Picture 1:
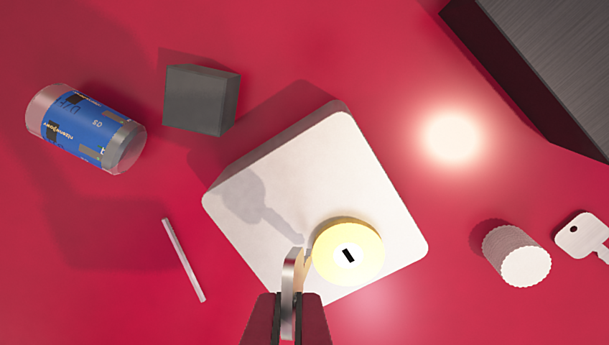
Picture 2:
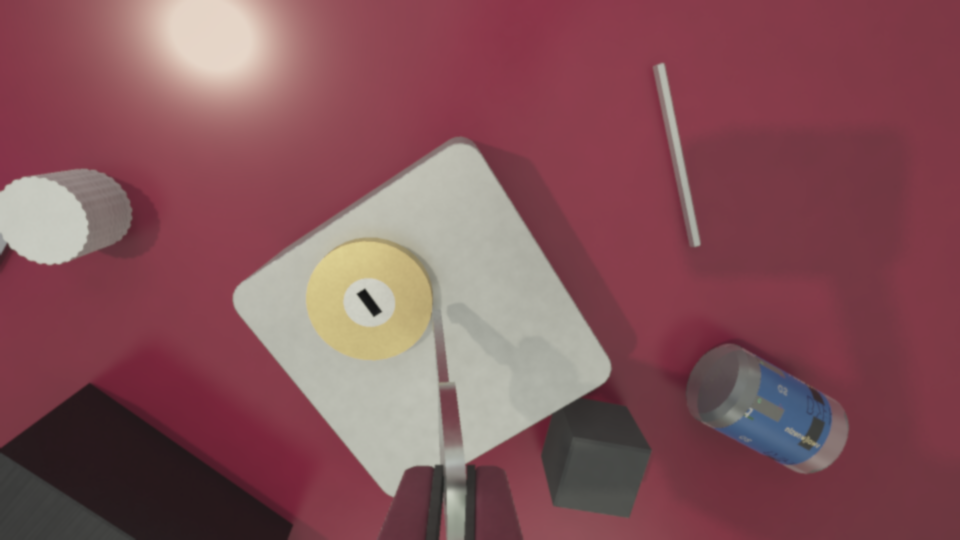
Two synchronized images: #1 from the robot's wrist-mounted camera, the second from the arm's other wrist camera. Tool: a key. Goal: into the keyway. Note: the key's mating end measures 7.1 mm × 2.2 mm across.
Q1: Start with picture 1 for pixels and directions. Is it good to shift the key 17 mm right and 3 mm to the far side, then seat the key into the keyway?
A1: No. Tilt the key's rear end 4° right and 18° to the far side, pivoting on its leading end. Roll it 32° counterclockwise, as seen from its rear end. Then make that move, and push it straight in.
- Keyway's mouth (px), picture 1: [348, 255]
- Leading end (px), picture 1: [309, 253]
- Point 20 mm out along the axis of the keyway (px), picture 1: [352, 284]
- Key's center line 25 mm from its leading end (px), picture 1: [301, 270]
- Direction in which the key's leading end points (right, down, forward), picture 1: [0.13, -0.02, 0.99]
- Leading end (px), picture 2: [436, 313]
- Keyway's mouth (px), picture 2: [369, 302]
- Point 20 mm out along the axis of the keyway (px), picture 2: [355, 332]
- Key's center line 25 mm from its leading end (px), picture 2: [443, 384]
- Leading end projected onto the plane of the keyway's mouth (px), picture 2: [436, 309]
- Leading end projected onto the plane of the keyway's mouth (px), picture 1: [309, 250]
